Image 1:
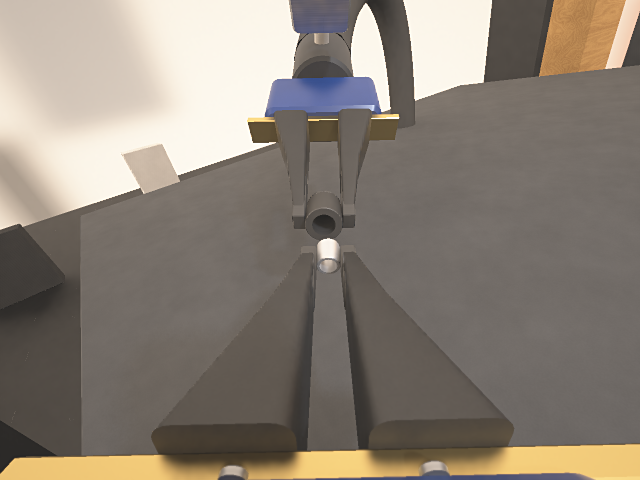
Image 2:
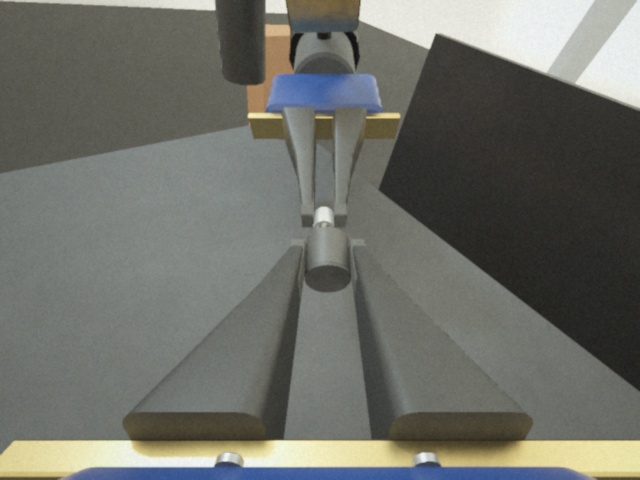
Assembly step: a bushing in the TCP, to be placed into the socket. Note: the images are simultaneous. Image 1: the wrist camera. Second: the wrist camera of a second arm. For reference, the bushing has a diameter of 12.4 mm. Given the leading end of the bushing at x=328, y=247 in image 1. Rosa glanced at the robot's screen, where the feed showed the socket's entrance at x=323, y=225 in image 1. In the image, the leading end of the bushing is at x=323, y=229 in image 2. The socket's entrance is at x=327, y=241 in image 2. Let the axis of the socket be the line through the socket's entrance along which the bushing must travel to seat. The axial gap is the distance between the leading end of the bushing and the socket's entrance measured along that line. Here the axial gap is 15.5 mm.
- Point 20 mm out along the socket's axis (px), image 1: x=323, y=243
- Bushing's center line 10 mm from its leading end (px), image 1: x=328, y=259
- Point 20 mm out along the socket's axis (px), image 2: x=327, y=217
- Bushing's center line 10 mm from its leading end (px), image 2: x=323, y=219
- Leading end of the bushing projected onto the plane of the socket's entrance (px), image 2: x=323, y=248
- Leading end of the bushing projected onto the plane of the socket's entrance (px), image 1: x=327, y=233

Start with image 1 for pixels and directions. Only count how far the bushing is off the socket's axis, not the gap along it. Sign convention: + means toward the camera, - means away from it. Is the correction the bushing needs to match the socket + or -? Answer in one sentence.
The correction is +.

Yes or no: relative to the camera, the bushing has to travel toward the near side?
Yes

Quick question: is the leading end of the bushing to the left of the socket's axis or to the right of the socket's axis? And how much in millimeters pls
Right, 2.3 mm

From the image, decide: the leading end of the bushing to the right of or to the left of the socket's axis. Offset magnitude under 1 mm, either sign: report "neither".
Right

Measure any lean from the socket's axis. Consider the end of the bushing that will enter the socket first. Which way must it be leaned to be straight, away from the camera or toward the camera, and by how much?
Away from the camera, 6°
